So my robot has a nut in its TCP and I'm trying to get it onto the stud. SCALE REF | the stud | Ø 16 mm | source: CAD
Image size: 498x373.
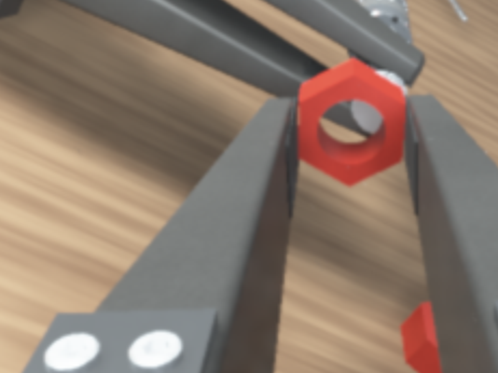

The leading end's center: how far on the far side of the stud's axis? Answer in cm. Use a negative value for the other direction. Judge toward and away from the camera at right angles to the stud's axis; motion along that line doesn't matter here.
-0.3

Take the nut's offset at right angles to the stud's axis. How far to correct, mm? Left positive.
-8 mm

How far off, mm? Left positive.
8 mm

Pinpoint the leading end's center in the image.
(350, 112)

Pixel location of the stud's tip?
(379, 109)

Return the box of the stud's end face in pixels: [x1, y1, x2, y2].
[353, 85, 405, 133]

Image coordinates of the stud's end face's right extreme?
(405, 110)

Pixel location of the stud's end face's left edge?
(353, 108)

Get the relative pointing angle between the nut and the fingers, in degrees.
0.0°

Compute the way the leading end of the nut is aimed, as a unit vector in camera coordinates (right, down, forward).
[-0.02, -0.32, 0.95]

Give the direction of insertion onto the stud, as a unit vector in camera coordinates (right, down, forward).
[0.02, -0.34, 0.94]

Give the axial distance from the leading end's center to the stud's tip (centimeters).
1.2 cm

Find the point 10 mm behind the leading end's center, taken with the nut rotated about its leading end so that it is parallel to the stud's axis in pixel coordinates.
(349, 127)

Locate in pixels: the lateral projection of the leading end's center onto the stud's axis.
(379, 126)

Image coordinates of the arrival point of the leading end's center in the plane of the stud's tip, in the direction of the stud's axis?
(352, 96)
